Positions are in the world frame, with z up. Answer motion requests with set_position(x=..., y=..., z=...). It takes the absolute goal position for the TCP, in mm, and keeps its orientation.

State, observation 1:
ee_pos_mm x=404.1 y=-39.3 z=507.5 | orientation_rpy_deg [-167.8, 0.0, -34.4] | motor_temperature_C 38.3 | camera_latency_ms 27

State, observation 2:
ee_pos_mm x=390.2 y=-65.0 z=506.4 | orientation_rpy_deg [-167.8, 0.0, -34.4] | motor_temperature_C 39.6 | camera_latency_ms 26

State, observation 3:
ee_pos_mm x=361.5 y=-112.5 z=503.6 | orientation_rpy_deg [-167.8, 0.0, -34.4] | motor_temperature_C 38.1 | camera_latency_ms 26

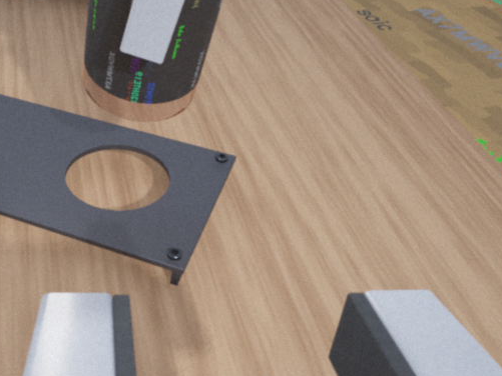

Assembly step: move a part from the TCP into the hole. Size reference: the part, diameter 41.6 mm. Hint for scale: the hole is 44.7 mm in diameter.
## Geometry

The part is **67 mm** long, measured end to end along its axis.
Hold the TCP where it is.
set_position(x=361.5, y=-112.5, z=503.6)
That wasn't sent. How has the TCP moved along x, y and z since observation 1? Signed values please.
x=-42.6 y=-73.2 z=-3.9
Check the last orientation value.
[-167.8, 0.0, -34.4]
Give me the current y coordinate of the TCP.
-112.5 mm
